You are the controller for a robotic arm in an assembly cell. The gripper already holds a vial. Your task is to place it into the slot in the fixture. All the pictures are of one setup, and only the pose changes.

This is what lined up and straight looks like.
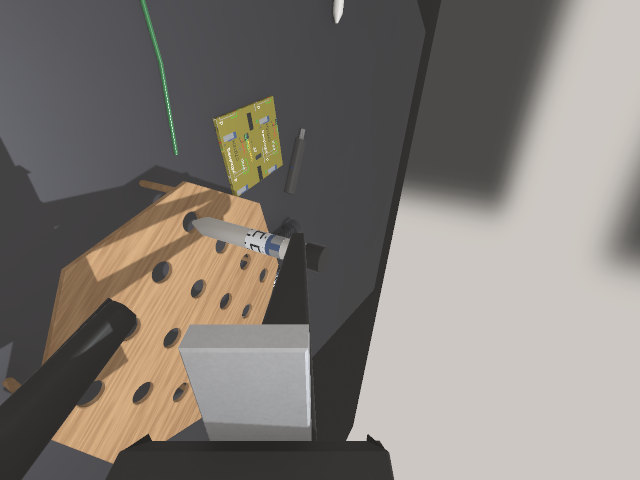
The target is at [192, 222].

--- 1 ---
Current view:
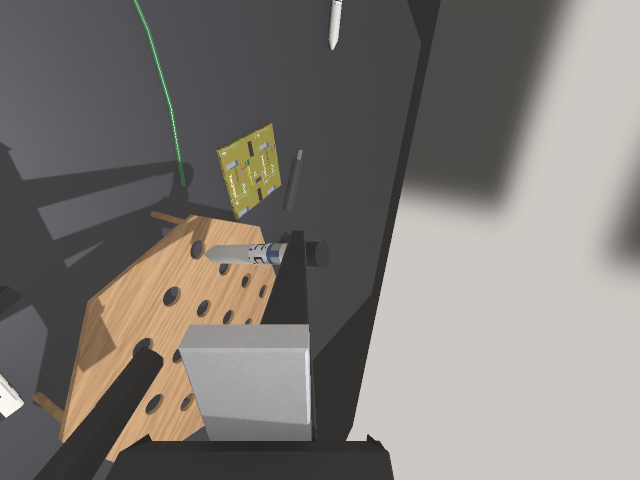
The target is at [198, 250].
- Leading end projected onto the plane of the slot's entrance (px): [192, 249]
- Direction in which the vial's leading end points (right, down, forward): [-0.84, 0.03, 0.54]

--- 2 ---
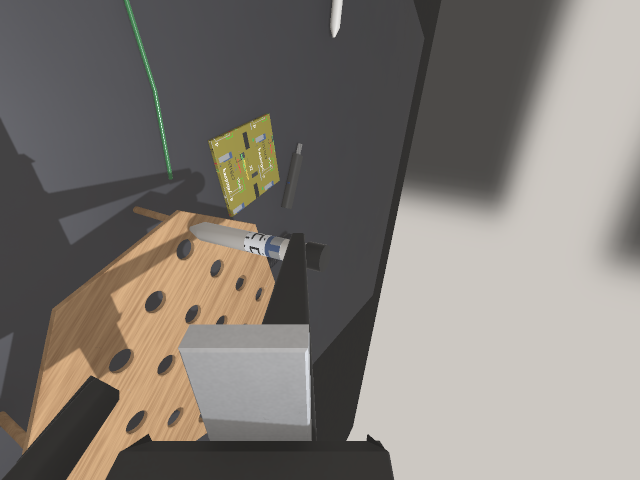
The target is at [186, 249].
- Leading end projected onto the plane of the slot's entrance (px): [190, 228]
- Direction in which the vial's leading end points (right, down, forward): [-0.91, -0.18, 0.38]

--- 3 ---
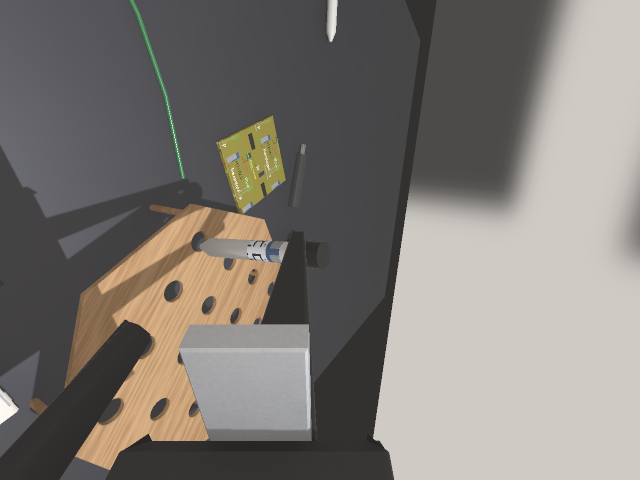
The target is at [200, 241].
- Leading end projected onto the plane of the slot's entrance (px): [198, 245]
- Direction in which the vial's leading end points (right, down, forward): [-0.87, -0.04, 0.50]

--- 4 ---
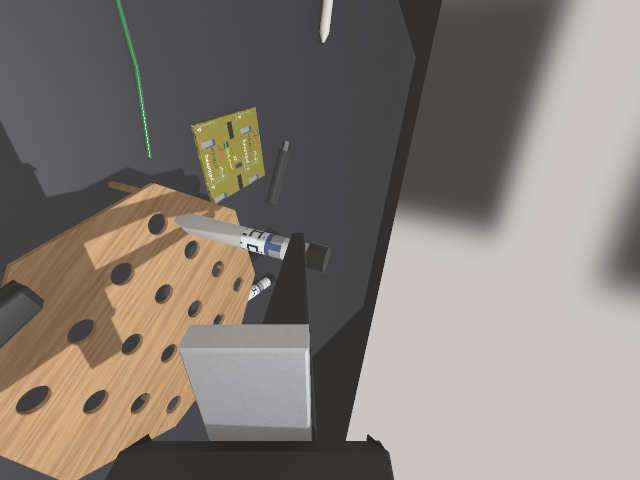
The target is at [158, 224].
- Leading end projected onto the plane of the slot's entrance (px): [153, 213]
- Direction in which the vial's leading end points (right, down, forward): [-0.95, -0.24, 0.20]

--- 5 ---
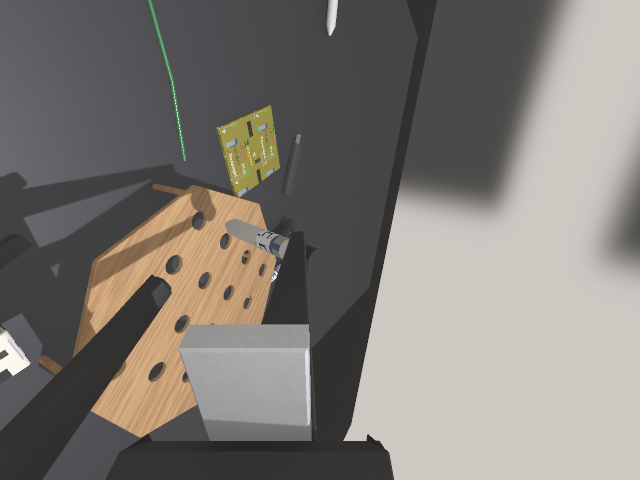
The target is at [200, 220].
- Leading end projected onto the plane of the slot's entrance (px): [205, 218]
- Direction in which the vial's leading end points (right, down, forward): [-0.70, -0.24, 0.67]

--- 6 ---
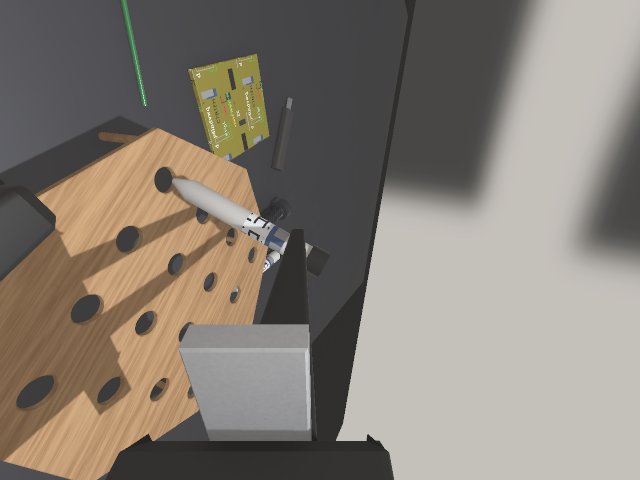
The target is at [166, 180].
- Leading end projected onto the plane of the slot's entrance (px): [172, 180]
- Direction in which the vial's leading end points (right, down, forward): [-0.87, -0.49, 0.02]

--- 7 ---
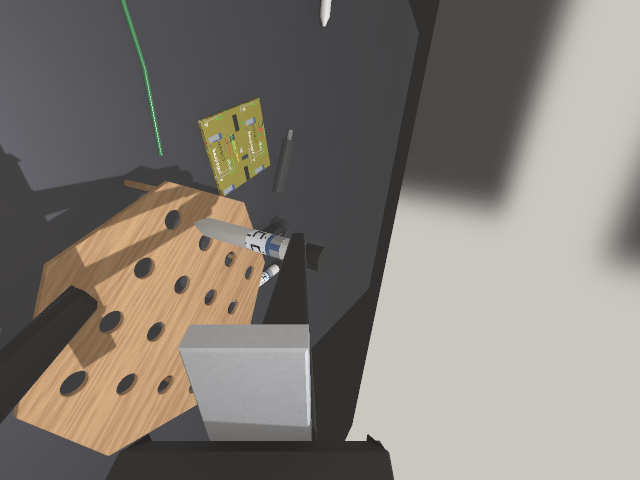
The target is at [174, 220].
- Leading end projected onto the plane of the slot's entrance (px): [176, 217]
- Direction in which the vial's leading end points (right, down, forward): [-0.88, -0.22, 0.42]
